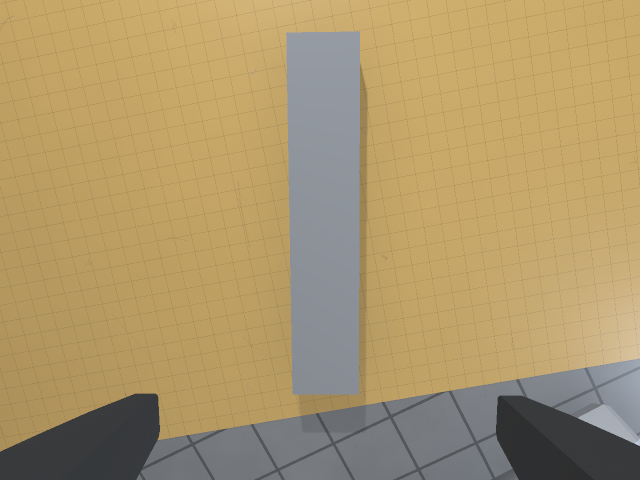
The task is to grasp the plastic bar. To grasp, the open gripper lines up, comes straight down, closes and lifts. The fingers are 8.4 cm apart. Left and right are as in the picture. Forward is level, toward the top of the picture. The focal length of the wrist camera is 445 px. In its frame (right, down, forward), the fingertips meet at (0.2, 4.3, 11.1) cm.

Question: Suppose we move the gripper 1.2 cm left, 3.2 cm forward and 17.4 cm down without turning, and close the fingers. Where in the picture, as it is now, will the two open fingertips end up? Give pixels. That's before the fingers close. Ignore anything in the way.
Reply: (241, 222) and (374, 222)

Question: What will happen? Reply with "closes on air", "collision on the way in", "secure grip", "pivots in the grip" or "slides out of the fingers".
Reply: secure grip

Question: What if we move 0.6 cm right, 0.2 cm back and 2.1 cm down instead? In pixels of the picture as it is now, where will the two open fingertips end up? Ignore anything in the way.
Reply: (205, 382) and (489, 383)

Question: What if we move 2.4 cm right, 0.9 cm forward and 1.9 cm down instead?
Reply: (265, 350) and (558, 351)
